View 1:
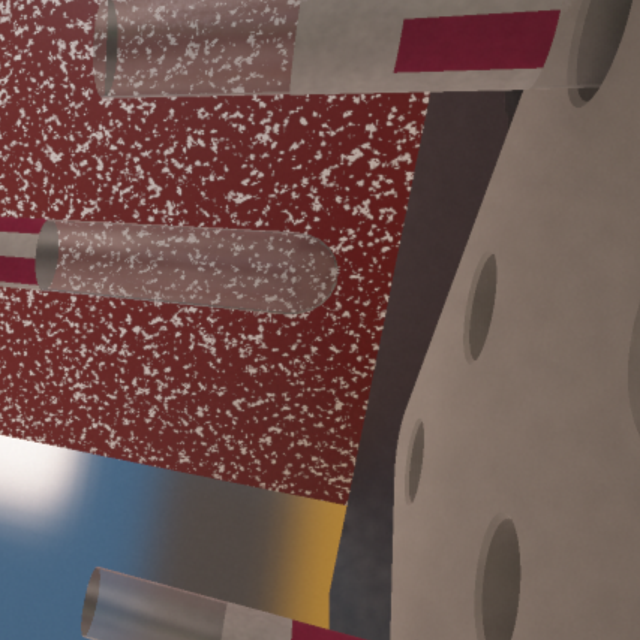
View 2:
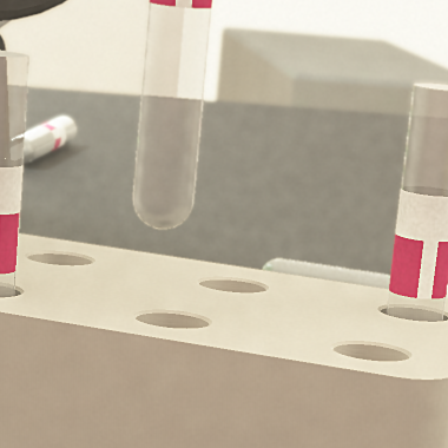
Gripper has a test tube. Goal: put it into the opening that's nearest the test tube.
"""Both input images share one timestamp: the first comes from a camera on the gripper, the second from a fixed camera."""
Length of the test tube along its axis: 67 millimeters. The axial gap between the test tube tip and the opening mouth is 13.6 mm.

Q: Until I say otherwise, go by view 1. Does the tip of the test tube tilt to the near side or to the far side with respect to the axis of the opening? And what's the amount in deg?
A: 0°
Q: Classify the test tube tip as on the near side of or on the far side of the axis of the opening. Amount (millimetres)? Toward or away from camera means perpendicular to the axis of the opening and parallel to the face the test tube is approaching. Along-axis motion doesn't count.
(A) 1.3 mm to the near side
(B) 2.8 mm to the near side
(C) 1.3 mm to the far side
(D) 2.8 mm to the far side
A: B
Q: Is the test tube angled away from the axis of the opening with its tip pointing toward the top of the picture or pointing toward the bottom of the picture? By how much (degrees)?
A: 0°
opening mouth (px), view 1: (479, 307)
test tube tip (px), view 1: (337, 277)
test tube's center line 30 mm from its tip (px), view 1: (72, 257)
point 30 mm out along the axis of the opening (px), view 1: (183, 281)
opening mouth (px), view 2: (172, 318)
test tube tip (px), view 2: (160, 228)
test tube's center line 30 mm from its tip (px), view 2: (178, 28)
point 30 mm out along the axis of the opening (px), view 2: (189, 123)
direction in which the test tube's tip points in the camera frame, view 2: [-0.09, 0.95, 0.28]
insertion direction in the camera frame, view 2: [-0.09, 0.96, 0.28]
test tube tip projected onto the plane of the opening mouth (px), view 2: (153, 314)
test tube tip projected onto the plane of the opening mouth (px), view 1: (488, 289)
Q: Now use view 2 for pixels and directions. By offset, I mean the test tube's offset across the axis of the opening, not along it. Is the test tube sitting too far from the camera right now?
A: Yes
